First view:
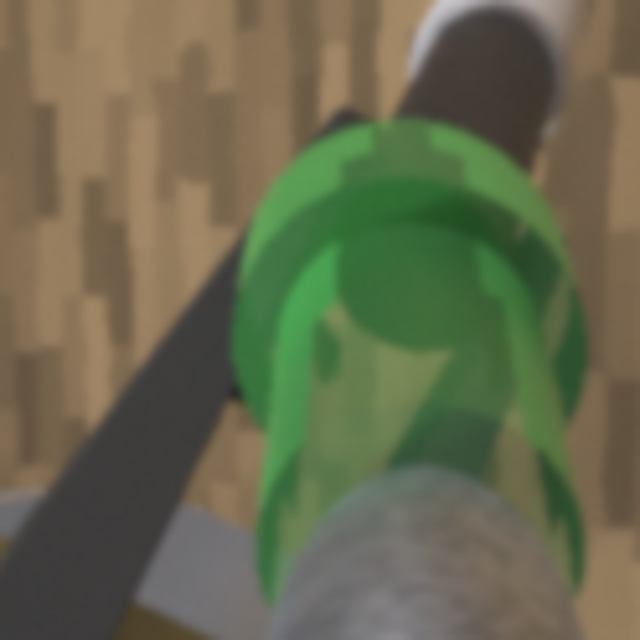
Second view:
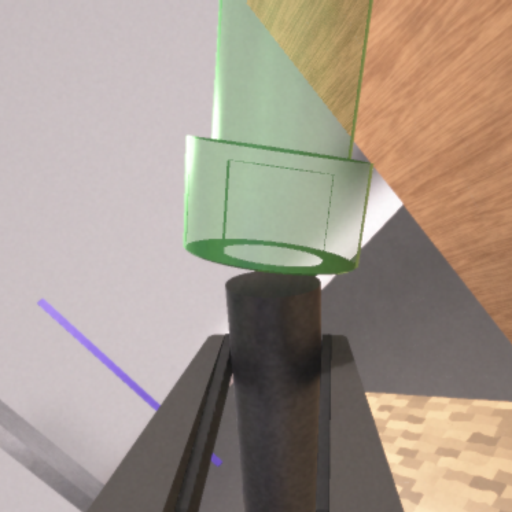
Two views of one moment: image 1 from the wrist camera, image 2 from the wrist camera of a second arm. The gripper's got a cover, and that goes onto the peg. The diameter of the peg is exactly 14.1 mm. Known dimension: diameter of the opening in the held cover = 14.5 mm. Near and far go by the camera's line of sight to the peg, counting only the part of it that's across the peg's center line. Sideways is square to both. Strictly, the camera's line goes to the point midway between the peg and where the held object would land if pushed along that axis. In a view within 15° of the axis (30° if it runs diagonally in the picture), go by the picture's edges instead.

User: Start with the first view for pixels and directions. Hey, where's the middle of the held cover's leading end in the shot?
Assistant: (410, 285)
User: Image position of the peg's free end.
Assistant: (416, 267)
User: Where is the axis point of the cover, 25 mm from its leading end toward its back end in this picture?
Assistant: (416, 414)
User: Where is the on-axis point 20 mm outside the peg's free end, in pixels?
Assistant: (379, 360)
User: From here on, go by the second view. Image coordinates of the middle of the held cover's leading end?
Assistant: (273, 254)
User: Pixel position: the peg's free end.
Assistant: (273, 282)
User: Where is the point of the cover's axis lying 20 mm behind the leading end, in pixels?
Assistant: (287, 104)
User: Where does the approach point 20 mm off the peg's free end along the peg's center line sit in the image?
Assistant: (267, 137)
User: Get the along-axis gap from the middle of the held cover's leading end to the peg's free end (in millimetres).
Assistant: 4.2
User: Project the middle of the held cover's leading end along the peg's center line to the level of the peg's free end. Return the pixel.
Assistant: (274, 282)
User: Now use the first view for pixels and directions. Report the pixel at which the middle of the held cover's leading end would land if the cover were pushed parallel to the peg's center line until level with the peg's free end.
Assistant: (417, 268)
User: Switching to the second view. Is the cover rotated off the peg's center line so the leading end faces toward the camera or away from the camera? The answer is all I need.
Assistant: toward
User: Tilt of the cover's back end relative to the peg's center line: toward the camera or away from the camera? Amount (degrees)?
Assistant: 3° away
